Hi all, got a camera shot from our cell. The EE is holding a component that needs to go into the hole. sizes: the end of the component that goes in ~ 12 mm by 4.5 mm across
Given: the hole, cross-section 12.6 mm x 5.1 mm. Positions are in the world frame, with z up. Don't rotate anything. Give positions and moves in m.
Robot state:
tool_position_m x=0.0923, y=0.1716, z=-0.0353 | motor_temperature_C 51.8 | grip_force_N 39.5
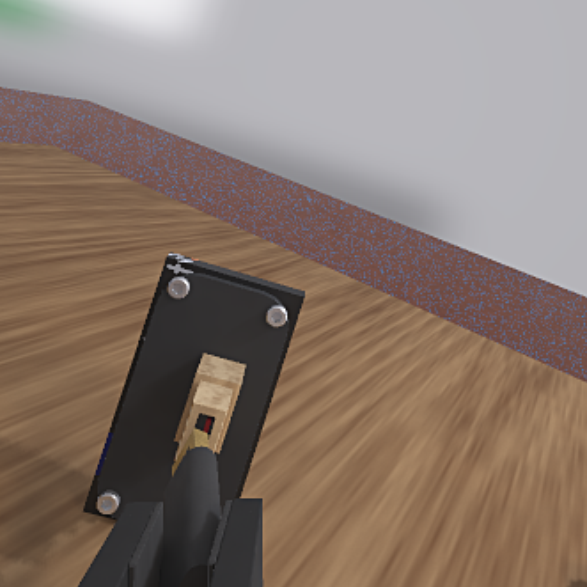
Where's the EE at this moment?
x=0.0923, y=0.1716, z=-0.0353
